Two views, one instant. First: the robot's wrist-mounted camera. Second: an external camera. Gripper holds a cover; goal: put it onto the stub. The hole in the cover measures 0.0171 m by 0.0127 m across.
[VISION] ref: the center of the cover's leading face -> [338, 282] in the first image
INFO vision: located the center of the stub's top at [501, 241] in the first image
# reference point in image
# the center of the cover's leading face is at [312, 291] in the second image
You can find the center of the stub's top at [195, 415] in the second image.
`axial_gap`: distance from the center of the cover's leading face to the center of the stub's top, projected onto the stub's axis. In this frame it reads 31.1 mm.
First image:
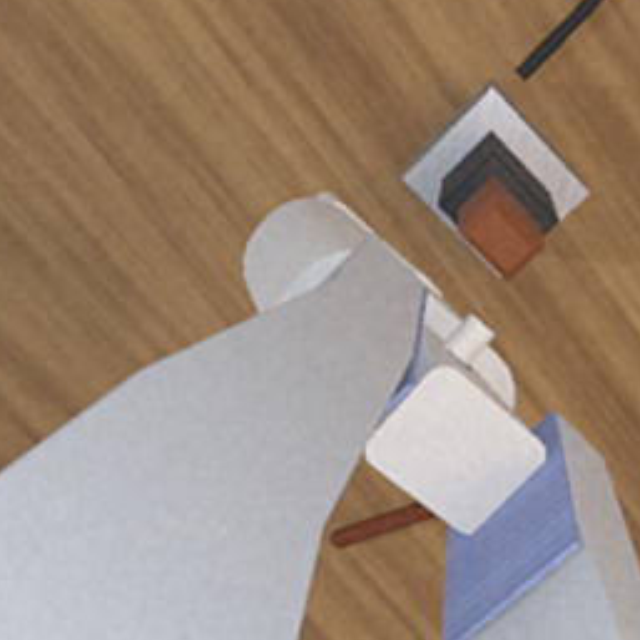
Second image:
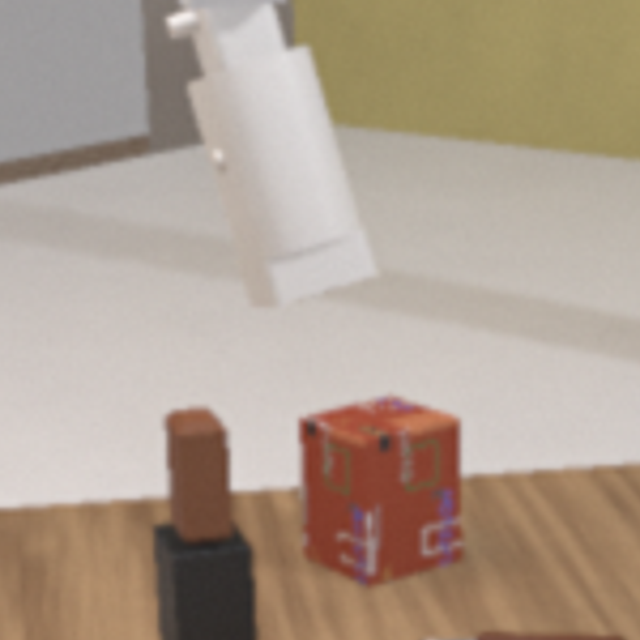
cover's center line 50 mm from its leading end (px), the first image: [398, 368]
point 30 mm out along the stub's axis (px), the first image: [504, 277]
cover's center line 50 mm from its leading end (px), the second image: [245, 65]
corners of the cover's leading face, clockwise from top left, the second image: [249, 306], [345, 275], [379, 275], [277, 307]
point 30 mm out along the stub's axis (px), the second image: [188, 285]
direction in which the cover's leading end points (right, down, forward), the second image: [0.29, 0.95, 0.14]
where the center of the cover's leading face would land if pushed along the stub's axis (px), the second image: [317, 429]
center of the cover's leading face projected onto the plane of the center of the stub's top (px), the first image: [356, 244]

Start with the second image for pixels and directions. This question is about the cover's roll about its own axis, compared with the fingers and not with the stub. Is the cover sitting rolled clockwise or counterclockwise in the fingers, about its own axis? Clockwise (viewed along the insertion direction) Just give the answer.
counterclockwise

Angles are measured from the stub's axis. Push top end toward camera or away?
toward

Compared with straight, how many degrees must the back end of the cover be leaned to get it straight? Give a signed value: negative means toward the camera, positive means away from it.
-9°

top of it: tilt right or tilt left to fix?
right

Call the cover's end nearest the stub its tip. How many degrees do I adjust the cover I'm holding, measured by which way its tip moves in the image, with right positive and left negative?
-14°

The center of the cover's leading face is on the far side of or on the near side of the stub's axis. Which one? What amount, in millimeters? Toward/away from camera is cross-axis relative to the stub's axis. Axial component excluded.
near side, 15.7 mm

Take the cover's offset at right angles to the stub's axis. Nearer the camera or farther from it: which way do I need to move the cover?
Farther from it.

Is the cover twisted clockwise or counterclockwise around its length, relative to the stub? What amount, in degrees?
counterclockwise, 1 degree
